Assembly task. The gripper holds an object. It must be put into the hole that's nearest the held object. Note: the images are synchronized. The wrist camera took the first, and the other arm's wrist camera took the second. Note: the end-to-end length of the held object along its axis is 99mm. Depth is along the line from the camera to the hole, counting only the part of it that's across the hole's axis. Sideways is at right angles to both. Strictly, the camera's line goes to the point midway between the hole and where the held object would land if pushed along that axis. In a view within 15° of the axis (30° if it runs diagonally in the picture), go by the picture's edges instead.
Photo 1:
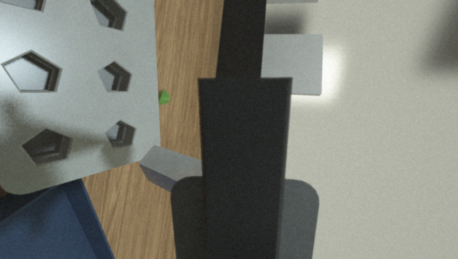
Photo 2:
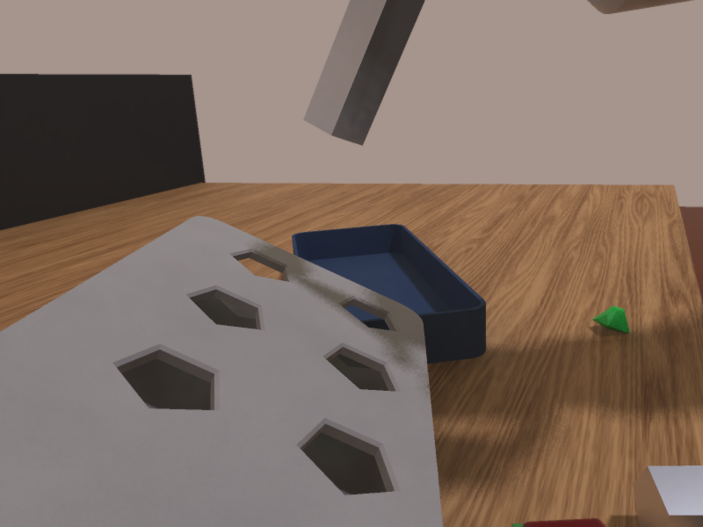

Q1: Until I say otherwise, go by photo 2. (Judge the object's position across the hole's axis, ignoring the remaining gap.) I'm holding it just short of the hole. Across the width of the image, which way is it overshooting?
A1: To the right.

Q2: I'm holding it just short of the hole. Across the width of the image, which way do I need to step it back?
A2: To the left.

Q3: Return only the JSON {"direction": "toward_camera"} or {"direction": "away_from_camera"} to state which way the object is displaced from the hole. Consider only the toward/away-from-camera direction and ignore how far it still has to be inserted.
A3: {"direction": "away_from_camera"}

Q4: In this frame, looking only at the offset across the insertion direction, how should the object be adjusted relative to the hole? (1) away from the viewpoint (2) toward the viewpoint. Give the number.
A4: 2

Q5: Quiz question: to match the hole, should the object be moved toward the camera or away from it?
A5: Toward it
